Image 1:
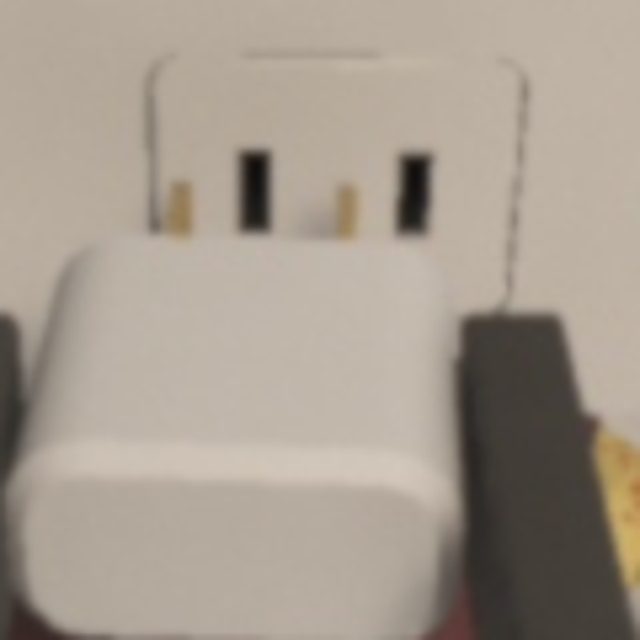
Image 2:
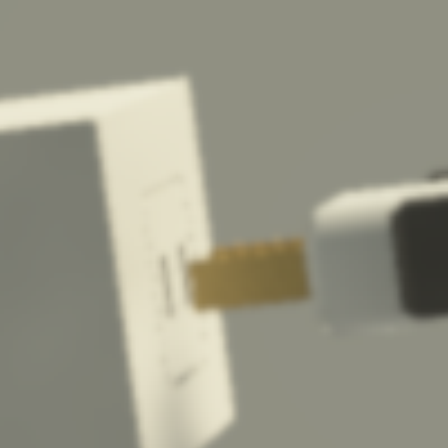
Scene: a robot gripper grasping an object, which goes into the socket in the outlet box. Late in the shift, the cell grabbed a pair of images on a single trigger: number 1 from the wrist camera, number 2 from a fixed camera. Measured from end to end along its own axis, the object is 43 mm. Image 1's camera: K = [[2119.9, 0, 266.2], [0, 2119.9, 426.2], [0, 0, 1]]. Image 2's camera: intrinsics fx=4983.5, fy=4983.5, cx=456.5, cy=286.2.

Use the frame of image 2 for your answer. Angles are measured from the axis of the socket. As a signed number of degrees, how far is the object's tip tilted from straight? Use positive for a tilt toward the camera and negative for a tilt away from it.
-2°
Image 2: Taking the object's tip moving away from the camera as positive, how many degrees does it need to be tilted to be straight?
-2°
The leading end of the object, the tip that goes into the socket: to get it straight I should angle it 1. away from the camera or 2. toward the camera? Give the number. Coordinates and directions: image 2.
2
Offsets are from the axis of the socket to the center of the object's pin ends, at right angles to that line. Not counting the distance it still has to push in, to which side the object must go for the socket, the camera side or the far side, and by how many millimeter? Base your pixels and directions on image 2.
To the far side, 5 mm.
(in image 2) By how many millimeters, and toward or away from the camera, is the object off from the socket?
5 mm toward the camera.
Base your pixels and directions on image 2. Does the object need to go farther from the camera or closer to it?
Farther from the camera, by 5 mm.
